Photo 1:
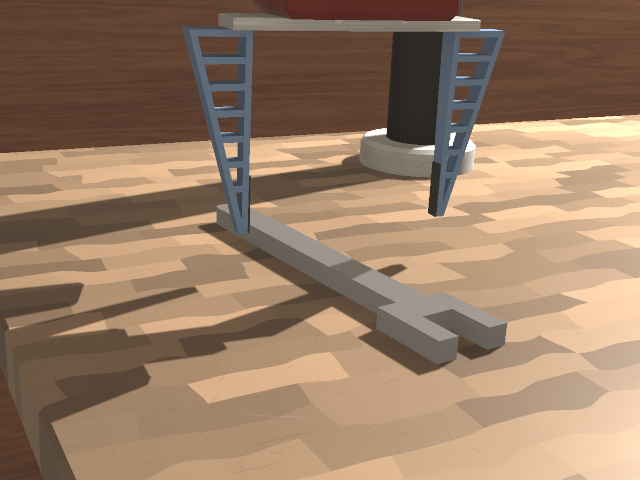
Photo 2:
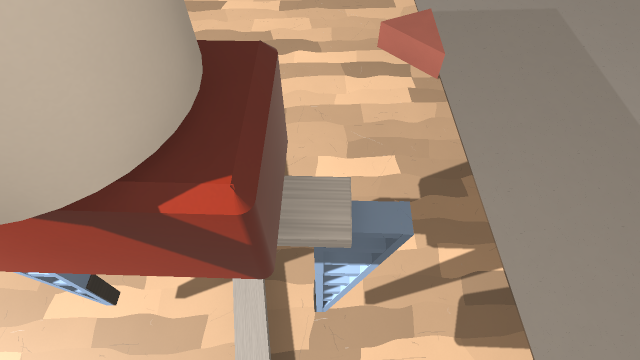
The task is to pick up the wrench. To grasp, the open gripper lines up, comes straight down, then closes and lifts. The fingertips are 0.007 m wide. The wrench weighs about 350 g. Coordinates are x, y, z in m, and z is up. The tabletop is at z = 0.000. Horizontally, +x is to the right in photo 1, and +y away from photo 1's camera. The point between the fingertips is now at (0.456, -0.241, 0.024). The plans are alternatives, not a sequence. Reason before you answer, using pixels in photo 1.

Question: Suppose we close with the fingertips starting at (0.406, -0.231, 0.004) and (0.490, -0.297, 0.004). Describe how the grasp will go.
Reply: Open fingertips: (249, 248) and (416, 300)
Their height above the table: 0.004 m
Way in: a finger hits the wrench at (413, 290).
Answer: A finger hits the wrench on the way in.

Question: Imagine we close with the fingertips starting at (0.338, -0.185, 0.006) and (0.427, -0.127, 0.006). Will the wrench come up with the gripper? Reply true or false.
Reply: Open fingertips: (138, 213) and (293, 194)
Their height above the table: 0.006 m
Way in: clear.
Between the pads: nothing. They close 0.011 m to the side of it.
Answer: false

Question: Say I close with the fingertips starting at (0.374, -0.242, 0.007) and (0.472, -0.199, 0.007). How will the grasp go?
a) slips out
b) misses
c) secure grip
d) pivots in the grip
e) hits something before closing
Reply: Open fingertips: (187, 246) and (367, 230)
Their height above the table: 0.007 m
Way in: clear.
The fingers overlap it by 0.003 m from their tips.
Width at the pads: 0.019 m
Once gripped, the pads press on it about 10° from head-on.
Weight: about 350 g
Center of mass: (339, 271), 0.055 m horizontally from the middle of where it's gripped
That's more twist than the pads can resist.
Answer: d
